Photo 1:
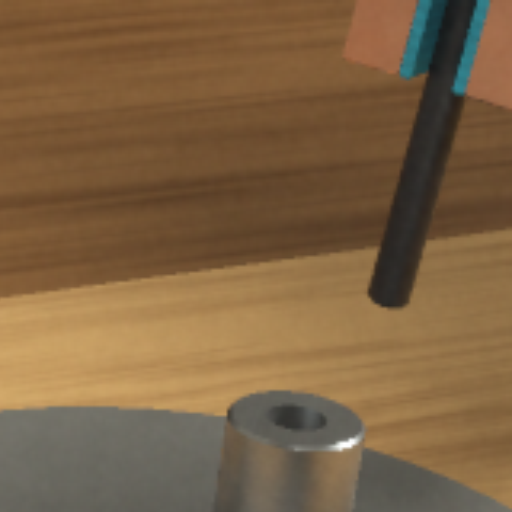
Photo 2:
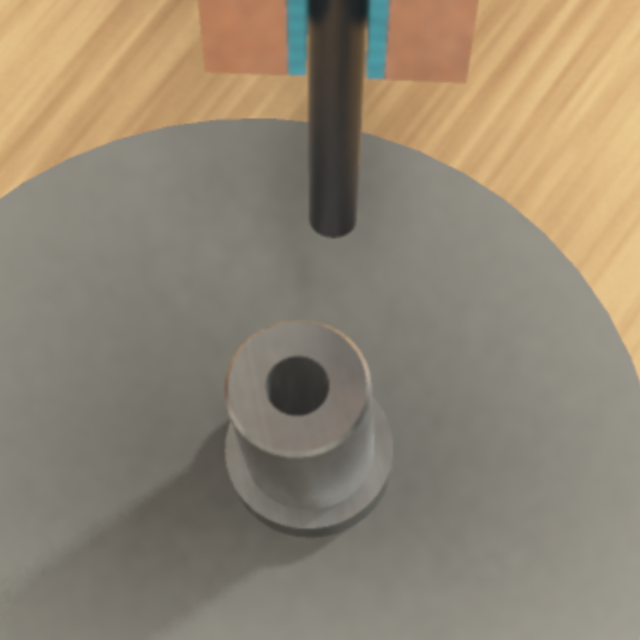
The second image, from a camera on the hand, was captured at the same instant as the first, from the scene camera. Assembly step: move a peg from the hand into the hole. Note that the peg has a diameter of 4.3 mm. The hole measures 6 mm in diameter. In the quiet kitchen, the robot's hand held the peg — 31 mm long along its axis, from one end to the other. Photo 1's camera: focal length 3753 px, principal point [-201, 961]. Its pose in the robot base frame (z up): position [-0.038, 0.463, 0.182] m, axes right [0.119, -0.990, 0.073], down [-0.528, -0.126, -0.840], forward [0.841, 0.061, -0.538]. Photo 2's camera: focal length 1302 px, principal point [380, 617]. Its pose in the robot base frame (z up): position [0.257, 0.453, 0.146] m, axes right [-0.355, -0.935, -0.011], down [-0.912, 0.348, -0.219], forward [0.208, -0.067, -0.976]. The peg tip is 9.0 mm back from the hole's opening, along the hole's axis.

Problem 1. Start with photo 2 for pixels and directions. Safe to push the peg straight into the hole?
Not yet. Swing the peg's back end 5° left and 8° to the near side, pivoting on its bottom. Shift the peg 5.1 mm left and 11.0 mm to the near side. Then push it straight in.
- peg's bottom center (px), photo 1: [386, 303]
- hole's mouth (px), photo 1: [296, 418]
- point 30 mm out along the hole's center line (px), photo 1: [343, 124]
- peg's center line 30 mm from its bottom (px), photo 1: [469, 3]
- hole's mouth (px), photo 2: [297, 385]
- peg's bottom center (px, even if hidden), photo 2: [332, 222]
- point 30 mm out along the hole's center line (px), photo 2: [265, 218]
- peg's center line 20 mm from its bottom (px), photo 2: [336, 47]
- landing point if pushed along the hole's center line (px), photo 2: [337, 271]
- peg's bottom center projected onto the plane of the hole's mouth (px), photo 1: [372, 387]
